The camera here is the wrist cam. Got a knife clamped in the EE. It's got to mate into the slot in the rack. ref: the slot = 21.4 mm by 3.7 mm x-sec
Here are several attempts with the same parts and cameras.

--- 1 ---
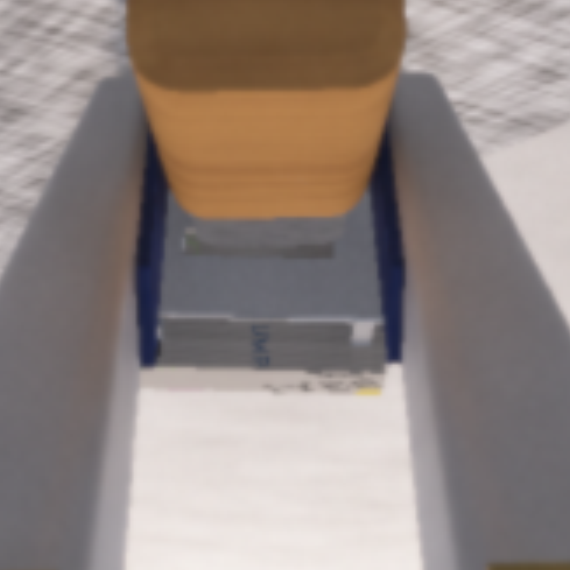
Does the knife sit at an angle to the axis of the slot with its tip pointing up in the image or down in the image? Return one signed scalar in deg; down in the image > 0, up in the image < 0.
-7

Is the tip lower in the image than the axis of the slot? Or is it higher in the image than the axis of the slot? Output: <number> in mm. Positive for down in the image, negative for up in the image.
2.9

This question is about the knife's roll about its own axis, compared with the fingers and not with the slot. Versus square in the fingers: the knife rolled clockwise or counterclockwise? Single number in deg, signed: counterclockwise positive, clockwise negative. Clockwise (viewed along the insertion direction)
0

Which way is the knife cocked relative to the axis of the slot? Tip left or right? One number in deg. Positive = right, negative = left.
0

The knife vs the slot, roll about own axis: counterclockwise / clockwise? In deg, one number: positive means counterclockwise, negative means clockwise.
3
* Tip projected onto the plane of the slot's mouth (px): (270,264)
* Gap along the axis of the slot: 10.7 mm

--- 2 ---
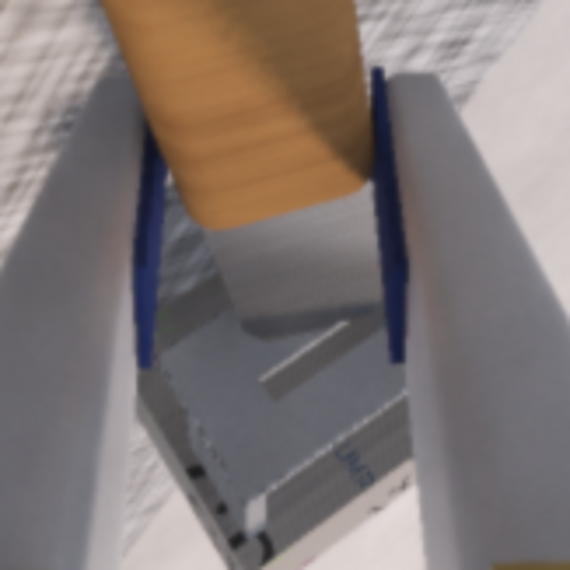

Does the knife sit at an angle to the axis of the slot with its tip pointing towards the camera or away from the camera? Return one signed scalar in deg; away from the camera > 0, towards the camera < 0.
4

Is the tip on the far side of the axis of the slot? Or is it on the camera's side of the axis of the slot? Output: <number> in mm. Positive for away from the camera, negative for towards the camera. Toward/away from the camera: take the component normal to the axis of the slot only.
1.0

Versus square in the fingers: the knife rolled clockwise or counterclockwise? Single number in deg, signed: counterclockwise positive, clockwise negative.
13

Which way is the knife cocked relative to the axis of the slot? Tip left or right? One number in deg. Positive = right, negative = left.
6

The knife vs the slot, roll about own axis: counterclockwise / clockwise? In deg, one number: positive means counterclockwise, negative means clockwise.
-21
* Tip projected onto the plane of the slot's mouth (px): (318,335)
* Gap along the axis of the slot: 3.4 mm
